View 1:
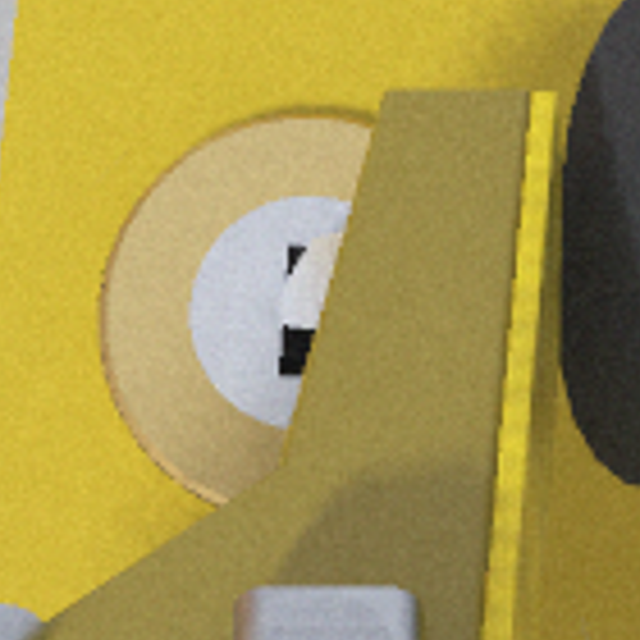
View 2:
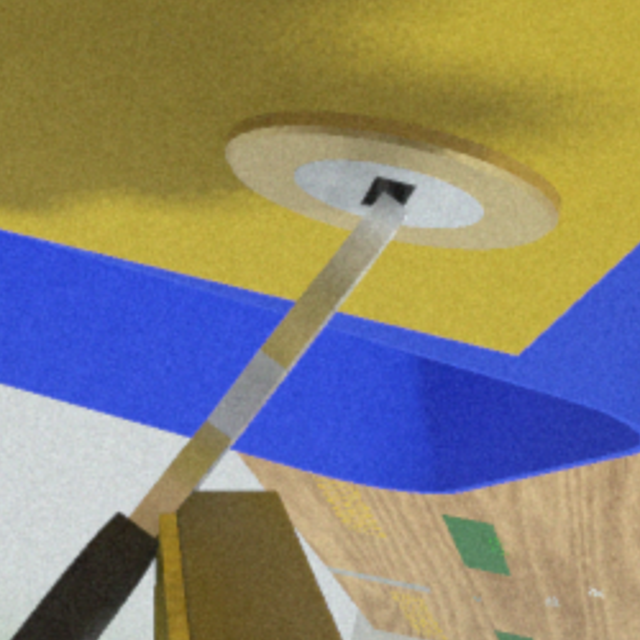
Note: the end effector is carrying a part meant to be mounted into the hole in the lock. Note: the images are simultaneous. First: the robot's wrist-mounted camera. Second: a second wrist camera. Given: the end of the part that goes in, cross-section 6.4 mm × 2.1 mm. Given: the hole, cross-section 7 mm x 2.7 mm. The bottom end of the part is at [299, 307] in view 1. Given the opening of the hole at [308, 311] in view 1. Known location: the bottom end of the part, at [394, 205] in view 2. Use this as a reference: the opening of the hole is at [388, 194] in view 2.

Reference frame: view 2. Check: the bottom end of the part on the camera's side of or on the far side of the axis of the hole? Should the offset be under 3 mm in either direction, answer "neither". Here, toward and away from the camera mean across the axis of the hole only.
neither

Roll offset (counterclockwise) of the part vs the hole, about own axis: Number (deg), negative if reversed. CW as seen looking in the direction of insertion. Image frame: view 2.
1

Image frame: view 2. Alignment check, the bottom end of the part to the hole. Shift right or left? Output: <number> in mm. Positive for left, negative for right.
0.6

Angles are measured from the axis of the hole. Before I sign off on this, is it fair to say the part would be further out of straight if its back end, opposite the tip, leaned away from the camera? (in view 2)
No

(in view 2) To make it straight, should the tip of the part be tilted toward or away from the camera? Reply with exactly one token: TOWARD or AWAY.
TOWARD

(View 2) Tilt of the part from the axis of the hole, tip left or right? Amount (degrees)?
right, 24°

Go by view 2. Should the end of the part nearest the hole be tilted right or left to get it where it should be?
left
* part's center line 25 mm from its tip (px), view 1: [561, 251]
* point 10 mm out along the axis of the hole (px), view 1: [327, 278]
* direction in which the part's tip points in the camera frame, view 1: [-0.61, 0.24, 0.76]
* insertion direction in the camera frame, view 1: [-0.24, 0.32, 0.92]
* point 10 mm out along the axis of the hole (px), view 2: [353, 342]
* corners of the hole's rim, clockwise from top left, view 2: [376, 174], [417, 185], [399, 213], [360, 203]
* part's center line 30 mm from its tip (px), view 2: [111, 570]
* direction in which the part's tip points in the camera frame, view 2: [0.61, -0.78, 0.12]
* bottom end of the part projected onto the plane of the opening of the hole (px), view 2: [396, 196]
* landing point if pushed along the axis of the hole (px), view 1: [298, 309]
